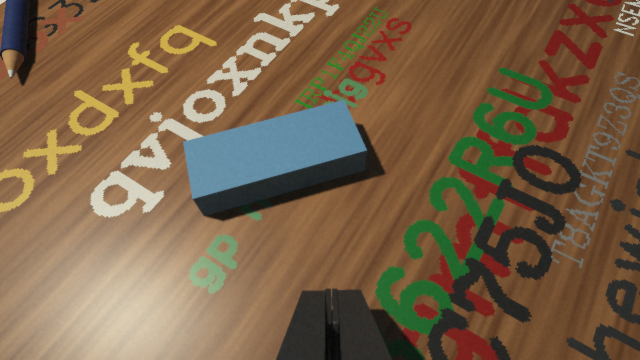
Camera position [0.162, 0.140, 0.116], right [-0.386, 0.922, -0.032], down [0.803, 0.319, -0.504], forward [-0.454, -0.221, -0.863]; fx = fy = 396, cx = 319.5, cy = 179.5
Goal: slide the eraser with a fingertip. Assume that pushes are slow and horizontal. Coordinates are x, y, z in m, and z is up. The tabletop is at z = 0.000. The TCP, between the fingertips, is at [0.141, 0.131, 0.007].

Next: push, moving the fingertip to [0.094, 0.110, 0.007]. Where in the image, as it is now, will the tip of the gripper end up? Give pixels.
[325, 151]

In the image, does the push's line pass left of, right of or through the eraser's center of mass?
Right of it

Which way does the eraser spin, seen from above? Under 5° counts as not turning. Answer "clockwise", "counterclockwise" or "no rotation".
counterclockwise
